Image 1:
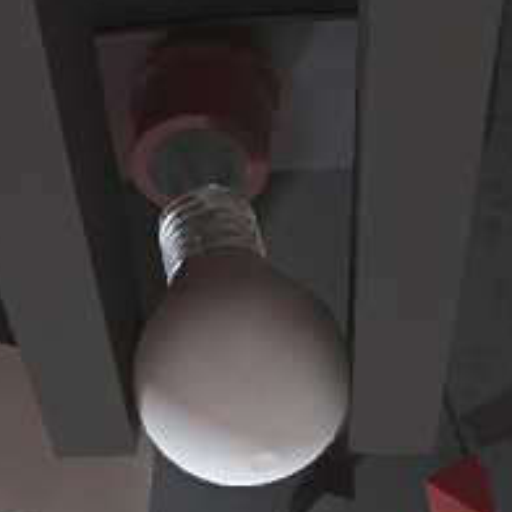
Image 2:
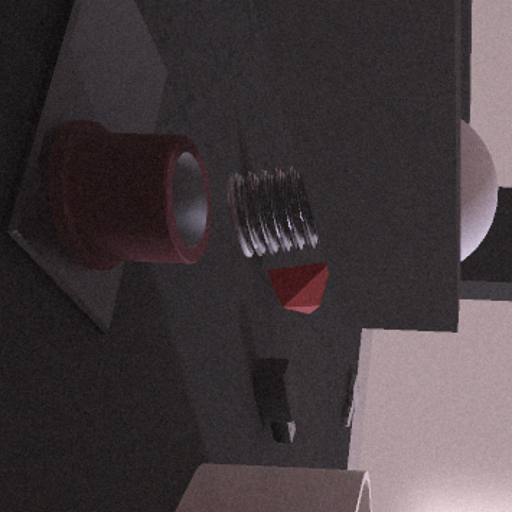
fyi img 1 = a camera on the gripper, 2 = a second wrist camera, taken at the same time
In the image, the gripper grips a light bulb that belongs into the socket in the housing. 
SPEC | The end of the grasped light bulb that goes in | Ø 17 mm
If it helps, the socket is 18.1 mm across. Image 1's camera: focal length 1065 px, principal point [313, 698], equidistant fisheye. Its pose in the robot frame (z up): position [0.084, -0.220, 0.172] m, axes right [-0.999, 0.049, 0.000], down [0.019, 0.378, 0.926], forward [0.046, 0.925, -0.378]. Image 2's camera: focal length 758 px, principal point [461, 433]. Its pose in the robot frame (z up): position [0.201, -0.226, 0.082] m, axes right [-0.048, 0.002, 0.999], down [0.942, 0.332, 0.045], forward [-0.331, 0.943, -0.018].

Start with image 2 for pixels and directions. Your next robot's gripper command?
Tilt the light bulb's rear end 10 deg toward the bottom of the picture and 7 deg nearer to the camera, pivoting on its leading end. Shift the light bulb 3 mm toward the top of the picture and 5 mm nearer to the camera. Then guide it straight in.
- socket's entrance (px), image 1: [198, 167]
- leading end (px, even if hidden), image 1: [205, 219]
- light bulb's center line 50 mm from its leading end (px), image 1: [257, 441]
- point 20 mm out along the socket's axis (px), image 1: [190, 244]
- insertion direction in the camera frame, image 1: [0.00, -0.93, 0.38]
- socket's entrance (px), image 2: [190, 201]
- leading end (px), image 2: [238, 216]
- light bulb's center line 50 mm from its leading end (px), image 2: [477, 183]
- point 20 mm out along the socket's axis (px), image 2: [291, 205]
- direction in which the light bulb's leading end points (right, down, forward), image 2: [-0.99, 0.16, -0.06]
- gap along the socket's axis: 8 mm
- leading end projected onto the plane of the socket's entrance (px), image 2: [200, 215]
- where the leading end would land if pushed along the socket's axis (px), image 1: [207, 191]
